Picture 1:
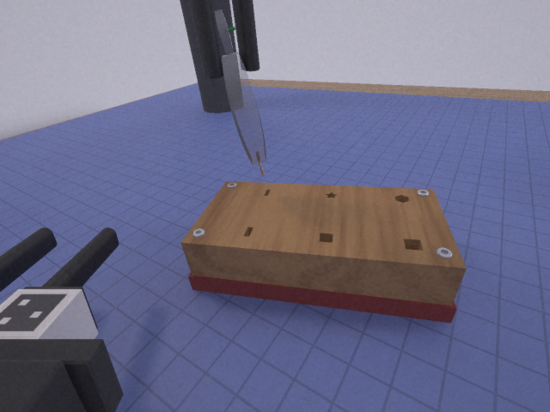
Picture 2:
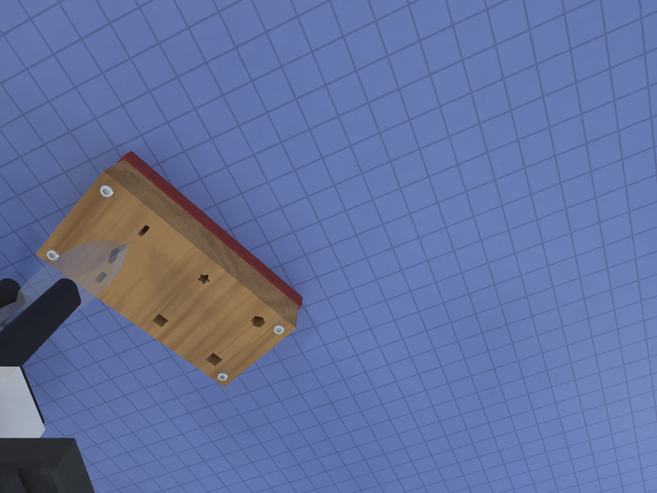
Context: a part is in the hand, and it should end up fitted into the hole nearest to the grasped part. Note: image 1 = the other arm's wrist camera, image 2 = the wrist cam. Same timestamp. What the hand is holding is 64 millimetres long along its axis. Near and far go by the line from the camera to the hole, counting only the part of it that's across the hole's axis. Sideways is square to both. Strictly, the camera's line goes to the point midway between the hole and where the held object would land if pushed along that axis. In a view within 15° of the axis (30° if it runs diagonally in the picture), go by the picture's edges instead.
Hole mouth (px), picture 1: (267, 192)
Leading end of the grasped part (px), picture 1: (262, 174)
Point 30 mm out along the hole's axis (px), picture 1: (260, 133)
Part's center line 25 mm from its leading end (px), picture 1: (248, 120)
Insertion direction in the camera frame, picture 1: [0.08, 0.83, 0.55]
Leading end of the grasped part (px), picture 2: (126, 247)
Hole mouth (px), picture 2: (143, 230)
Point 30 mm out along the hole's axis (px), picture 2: (109, 265)
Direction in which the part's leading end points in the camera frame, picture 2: [0.10, -0.34, 0.94]
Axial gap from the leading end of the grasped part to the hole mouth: 11.7 mm
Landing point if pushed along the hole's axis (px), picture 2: (139, 235)
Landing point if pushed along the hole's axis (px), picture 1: (265, 195)
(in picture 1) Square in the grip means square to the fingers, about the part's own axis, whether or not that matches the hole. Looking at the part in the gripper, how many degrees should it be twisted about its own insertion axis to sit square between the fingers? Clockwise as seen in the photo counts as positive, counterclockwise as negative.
-26°
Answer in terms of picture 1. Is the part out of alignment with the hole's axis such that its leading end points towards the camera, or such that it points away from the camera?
Towards
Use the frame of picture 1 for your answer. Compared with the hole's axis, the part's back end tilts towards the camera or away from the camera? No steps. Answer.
Away
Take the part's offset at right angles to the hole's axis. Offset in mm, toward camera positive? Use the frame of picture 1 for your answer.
2.7 mm
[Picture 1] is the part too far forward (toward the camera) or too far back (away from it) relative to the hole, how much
too far forward, 2.7 mm
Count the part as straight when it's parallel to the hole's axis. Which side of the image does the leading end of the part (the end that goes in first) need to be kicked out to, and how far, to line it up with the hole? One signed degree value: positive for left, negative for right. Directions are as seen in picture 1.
8°
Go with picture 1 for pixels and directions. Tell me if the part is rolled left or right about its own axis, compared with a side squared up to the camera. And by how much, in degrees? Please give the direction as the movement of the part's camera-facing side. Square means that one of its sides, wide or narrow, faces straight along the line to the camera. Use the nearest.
Unclear from this view: somewhere between 11° left and 30° right. A closer look or another angle would help.
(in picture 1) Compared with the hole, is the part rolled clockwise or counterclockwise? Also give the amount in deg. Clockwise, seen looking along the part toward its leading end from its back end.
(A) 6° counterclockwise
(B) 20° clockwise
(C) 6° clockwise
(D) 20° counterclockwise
D
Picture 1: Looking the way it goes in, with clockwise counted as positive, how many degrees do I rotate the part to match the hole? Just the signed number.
+20
